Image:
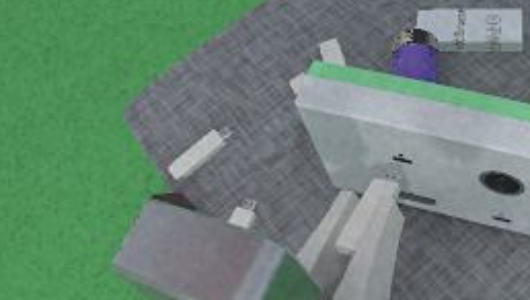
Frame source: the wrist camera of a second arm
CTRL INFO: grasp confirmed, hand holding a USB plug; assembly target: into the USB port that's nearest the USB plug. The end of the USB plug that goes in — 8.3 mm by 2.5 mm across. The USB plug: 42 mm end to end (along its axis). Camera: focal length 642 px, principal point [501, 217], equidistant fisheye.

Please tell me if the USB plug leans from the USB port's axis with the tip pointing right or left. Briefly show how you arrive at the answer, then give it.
Tip at [394, 172]
30 mm back along its center line: [361, 226]
If it were straight, that would be at [370, 235]
The difference has a component of 10.9 px left
At about 2.49 px/mm, that's 10.9 / 2.49 = 4.4 mm
Its tail end leans asin(4.4 / 30) = 8° that way, so its tip points right
So: Right
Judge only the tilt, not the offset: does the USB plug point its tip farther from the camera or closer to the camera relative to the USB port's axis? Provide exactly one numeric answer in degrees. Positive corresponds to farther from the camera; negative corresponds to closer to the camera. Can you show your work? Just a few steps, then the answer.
If it were straight, the USB plug would be seen about 65° from end-on
It's seen about 57° from end-on
Its tail end leans 65 - 57 = 8° closer to the camera, so its tip points farther from the camera
So: 8
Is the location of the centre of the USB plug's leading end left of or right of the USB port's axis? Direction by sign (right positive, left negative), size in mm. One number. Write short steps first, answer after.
Tip at [394, 172], USB port at [402, 160]
Gap along the axis ≈ 6.8 mm
Pushed straight in, it lands at [399, 158]
Its miss has a component of 2.9 px left
Scale that way ≈ 2.34 px/mm
Offset = 2.9 / 2.34 = 1.2 mm
So: -1.2
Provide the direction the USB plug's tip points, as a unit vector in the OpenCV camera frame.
[0.34, -0.76, 0.56]
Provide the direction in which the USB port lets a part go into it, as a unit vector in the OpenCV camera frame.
[0.26, -0.88, 0.41]
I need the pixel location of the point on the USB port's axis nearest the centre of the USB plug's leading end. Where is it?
[397, 173]
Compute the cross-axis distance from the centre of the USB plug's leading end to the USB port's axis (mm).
1.3 mm
